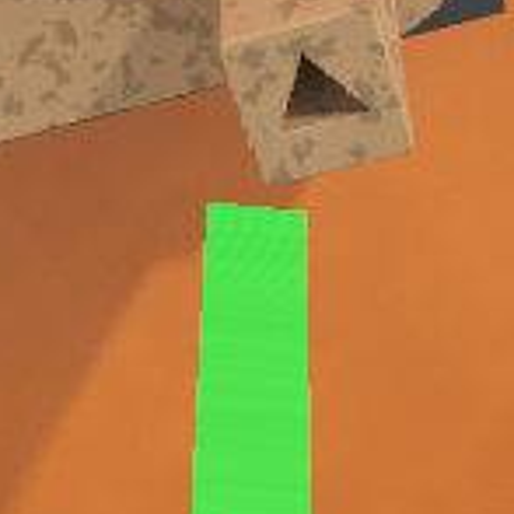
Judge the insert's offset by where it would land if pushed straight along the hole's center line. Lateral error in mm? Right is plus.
-6 mm
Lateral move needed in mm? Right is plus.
6 mm
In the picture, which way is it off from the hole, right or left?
left
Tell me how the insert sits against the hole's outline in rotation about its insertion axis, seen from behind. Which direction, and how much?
Counterclockwise, 37 degrees
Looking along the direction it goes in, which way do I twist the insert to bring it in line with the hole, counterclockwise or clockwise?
Twist it 37° clockwise.
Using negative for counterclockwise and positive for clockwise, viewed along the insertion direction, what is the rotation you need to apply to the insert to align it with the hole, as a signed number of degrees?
+37°
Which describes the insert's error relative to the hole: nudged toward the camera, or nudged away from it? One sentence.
It's nudged away from the camera.
